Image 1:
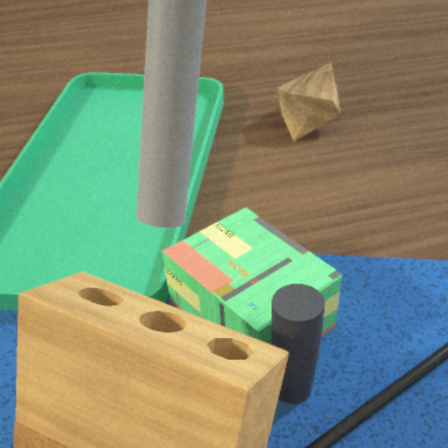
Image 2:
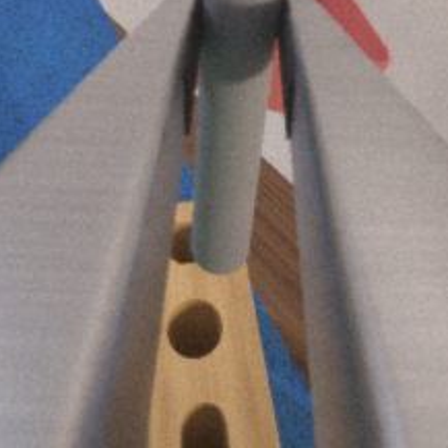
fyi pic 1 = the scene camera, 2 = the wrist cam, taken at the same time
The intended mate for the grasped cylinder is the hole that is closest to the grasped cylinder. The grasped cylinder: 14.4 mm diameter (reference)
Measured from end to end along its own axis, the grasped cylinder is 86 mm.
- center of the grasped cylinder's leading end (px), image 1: (160, 219)
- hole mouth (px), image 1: (163, 321)
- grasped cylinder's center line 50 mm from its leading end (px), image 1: (174, 36)
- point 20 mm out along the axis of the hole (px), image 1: (170, 265)
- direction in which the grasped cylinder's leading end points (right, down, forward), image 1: [-0.16, 0.87, 0.46]
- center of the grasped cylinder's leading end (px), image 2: (219, 246)
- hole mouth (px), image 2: (194, 327)
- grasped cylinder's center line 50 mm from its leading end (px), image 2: (233, 93)
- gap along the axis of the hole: 36.2 mm
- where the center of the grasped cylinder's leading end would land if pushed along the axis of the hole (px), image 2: (219, 329)
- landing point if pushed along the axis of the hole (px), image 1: (147, 326)
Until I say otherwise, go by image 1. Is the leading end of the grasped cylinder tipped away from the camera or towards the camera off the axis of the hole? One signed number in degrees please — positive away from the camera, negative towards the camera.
2
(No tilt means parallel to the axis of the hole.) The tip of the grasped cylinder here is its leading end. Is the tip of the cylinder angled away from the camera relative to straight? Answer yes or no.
yes
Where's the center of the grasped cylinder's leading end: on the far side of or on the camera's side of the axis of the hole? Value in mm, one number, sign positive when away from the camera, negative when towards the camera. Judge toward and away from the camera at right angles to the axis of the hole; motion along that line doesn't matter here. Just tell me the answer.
-5.2
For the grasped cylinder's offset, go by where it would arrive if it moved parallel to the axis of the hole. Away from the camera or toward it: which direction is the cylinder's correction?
Away from the camera.
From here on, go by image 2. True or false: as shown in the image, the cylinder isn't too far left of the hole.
True
